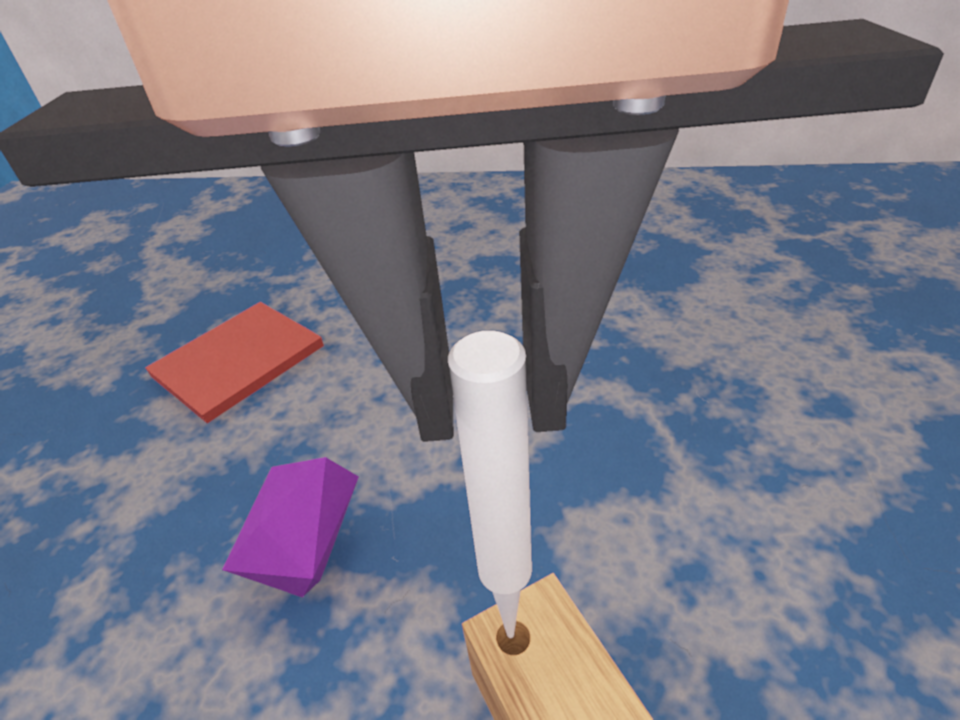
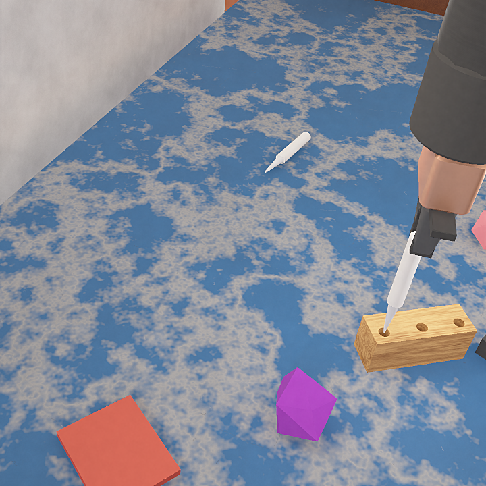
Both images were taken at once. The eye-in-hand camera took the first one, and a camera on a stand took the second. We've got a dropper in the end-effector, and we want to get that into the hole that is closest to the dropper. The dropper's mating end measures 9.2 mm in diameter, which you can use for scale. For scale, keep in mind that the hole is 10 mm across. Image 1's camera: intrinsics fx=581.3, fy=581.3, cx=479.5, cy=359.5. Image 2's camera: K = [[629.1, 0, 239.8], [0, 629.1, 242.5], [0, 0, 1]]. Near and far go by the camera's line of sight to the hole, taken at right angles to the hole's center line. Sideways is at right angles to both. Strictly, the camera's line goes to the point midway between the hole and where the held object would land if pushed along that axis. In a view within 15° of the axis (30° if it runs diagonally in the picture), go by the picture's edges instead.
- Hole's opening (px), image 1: x=513, y=637
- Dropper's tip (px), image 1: x=510, y=634
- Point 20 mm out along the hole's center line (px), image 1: x=510, y=604
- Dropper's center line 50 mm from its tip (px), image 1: x=502, y=539
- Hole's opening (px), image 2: x=384, y=332
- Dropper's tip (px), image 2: x=384, y=331
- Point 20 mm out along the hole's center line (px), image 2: x=389, y=316
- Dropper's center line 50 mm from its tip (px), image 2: x=399, y=290
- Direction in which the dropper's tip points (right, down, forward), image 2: [-0.09, 0.75, 0.65]
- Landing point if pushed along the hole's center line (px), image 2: x=383, y=332
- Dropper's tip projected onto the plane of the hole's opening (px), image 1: x=510, y=636
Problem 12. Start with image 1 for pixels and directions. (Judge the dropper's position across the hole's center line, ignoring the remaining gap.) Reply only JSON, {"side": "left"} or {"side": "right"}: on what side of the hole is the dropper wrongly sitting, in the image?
{"side": "left"}
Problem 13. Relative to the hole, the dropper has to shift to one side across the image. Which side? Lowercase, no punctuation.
right
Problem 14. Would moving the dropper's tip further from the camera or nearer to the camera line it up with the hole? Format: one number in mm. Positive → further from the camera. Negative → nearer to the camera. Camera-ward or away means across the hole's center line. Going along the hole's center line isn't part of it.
-0.4
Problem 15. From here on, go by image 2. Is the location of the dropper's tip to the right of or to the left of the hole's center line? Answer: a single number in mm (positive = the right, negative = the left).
-0.2
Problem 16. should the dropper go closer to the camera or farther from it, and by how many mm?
farther from the camera, 0.8 mm
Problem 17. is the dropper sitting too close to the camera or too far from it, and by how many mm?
too close to the camera, 0.8 mm
